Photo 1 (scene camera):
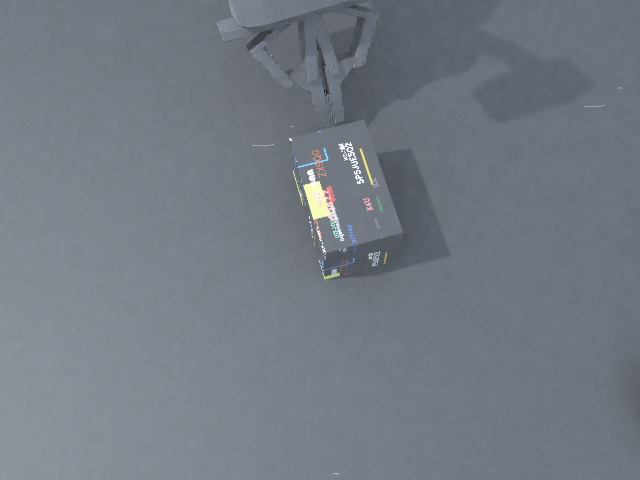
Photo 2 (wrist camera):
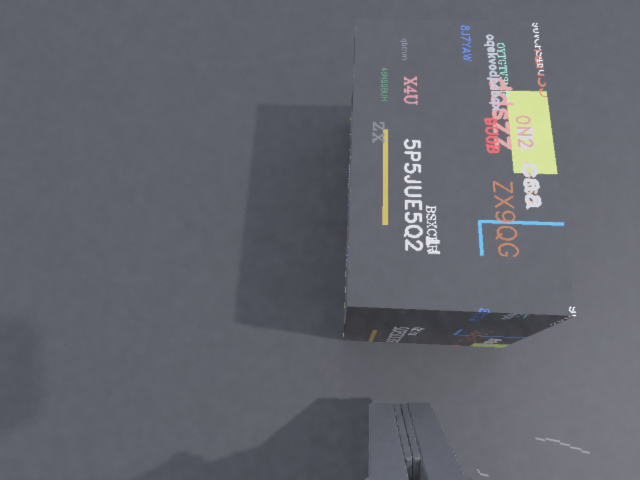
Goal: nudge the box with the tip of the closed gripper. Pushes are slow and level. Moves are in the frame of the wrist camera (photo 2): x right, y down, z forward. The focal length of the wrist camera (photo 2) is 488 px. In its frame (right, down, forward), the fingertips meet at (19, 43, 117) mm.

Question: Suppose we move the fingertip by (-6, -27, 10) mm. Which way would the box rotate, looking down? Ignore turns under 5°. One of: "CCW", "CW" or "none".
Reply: CW

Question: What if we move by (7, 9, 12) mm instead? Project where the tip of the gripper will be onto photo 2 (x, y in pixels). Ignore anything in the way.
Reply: (420, 439)
